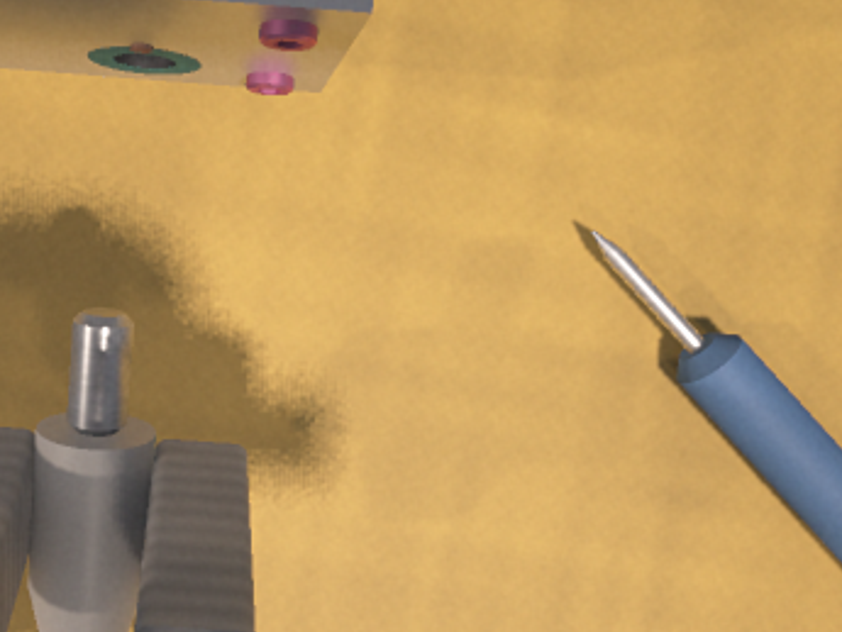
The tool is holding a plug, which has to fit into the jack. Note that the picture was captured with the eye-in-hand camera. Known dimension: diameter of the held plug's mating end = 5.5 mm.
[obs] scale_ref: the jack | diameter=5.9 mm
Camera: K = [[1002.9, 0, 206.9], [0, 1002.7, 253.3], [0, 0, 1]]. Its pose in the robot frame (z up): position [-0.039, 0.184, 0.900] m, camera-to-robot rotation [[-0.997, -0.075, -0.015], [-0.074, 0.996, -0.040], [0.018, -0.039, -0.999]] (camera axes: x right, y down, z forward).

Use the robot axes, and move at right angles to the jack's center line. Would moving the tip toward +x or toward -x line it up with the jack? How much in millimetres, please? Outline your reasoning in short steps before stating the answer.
Move to the right ≈ 1.9 mm, along [-1.00, 0.00, -0.07]
Move further from the camera ≈ 1.4 mm, along [0.07, 0.00, -1.00]
x: 1.9 × -1.0 + 1.4 × 0.07 = -1.8 mm
So: -x, 1.8 mm
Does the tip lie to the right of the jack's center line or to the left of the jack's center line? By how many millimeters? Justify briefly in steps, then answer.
Tip at (104, 312), jack at (144, 61)
Gap along the axis ≈ 23.4 mm
Pushed straight in, it lands at (124, 55)
Its miss has a component of 20.8 px to the left
Scale that way ≈ 10.93 px/mm
Offset = 20.8 / 10.93 = 1.9 mm
So: Left, 1.9 mm
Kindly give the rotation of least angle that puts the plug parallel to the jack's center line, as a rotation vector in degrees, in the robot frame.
[11, 0, 0]
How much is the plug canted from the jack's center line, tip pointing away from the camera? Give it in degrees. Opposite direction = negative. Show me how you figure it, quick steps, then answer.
If it were straight, the plug would be seen about 91° from end-on
It's seen about 102° from end-on
Its rear end leans 102 - 91 = 11° further from the camera, so its tip points nearer to the camera
So: -11
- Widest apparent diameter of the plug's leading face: 43 px
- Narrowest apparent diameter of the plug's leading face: 9 px
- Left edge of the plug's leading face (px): (82, 311)
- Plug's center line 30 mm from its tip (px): (84, 622)
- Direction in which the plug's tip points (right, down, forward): [0.08, -0.99, -0.14]
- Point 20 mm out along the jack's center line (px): (128, 276)
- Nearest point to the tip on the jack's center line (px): (125, 313)
